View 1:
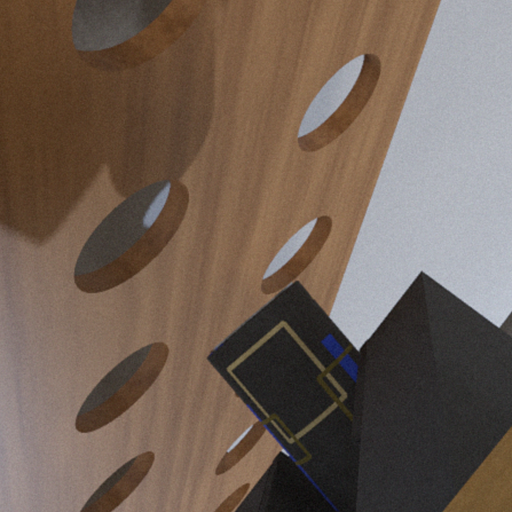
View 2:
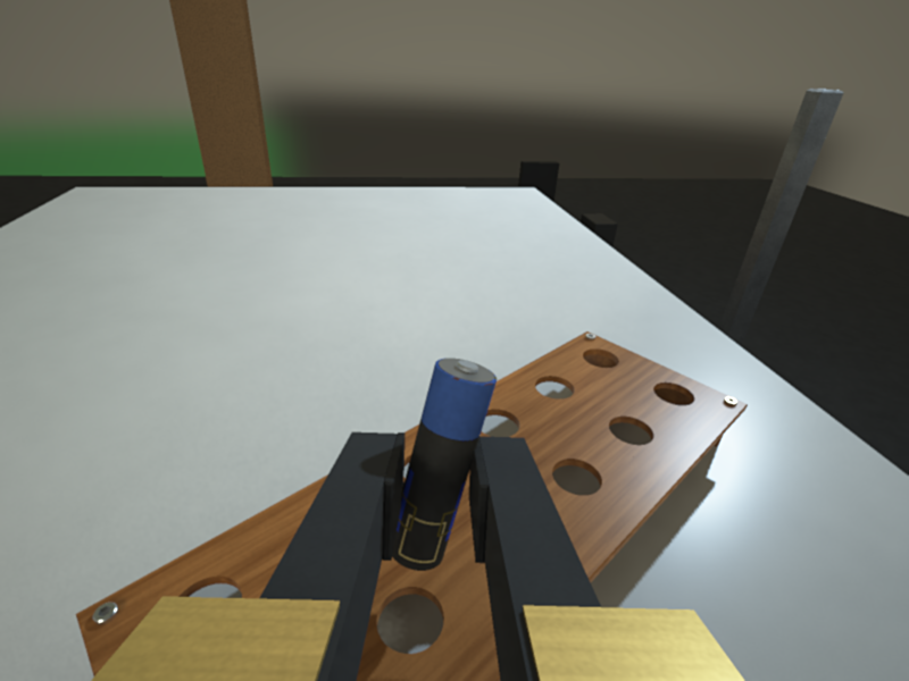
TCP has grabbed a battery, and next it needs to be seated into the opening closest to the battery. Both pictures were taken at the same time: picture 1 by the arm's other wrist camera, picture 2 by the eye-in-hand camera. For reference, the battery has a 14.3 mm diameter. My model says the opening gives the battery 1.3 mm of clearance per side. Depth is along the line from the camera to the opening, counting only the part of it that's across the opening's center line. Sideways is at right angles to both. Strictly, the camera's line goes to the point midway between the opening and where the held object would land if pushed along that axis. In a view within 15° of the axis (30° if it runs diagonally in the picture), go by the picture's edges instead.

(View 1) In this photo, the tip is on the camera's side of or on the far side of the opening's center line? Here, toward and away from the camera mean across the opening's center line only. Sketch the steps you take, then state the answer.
View 1: tip at [251, 316], opening at [133, 237]
View 2: tip at [415, 550], opening at [410, 618]
Let g be the gap along the axis, d the offset away from view 1's camera, and s the offset downward in view 1
s ≈ -2.4 mm
In view 1 it looks 16.6 mm out along the axis: 0.9 g + 0.43 d = 16.6
In view 2 it looks 14.8 mm out along the axis: 0.5 g + 0.8 d - 0.34 s = 14.8
Solving: g = 14.4 mm, d = 8.5 mm
Answer: far side

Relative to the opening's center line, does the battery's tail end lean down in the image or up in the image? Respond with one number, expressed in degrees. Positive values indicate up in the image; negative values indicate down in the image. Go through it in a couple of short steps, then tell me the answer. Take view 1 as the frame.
Tip at [251, 316]
10 mm back along its center line: [304, 379]
If it were straight, that would be at [310, 371]
The difference has a component of 10.0 px down in the image
At about 8.54 px/mm, that's 10.0 / 8.54 = 1.2 mm
Its tail end leans asin(1.2 / 10) = 7° that way, so its tip points up in the image
Answer: -7

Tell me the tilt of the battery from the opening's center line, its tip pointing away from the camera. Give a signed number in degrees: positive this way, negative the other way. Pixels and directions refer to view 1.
-17
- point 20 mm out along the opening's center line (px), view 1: [255, 349]
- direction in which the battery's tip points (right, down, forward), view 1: [-0.65, -0.76, 0.01]
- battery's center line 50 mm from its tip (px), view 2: [466, 369]
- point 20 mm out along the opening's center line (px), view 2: [410, 568]
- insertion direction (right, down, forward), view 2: [-0.05, 0.86, 0.51]
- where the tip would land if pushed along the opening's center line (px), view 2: [415, 584]
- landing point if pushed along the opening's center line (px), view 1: [170, 243]

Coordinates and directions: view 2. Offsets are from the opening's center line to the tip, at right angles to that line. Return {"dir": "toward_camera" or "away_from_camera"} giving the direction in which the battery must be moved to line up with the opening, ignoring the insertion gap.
{"dir": "toward_camera"}

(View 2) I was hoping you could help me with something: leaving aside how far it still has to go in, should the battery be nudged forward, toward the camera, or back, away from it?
forward
